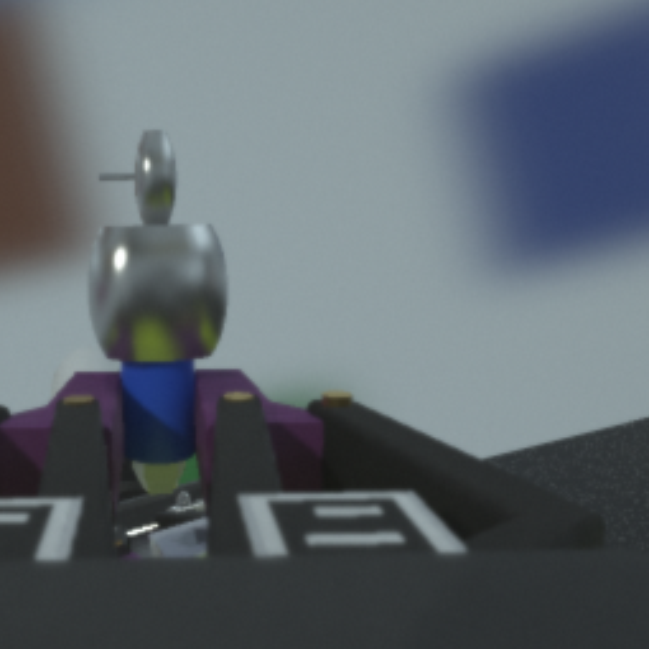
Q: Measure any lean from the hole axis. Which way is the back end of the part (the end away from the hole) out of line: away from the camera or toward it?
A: Toward it

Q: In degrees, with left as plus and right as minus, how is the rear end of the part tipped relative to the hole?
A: -12°

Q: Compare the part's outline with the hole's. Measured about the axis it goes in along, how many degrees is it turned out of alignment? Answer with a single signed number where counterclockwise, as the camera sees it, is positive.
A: -9 degrees

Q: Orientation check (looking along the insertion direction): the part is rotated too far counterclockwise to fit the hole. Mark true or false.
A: False

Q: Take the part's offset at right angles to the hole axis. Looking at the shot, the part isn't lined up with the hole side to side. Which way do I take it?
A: Right

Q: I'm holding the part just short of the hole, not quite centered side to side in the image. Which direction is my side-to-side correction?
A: Rightward.
